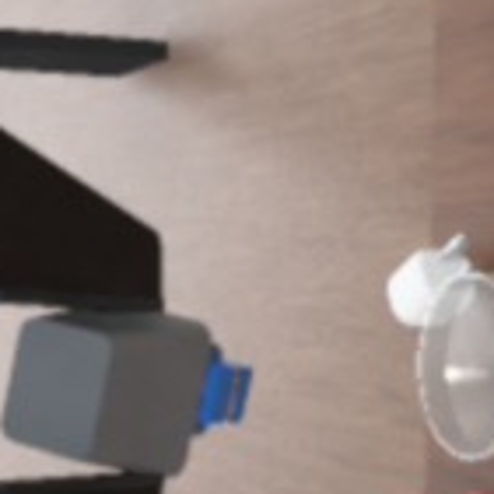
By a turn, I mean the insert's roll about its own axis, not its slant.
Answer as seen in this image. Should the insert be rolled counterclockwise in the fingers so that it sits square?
Yes
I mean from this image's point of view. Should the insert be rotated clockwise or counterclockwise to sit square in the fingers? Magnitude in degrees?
Counterclockwise, 14 degrees
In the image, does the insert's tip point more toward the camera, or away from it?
Away
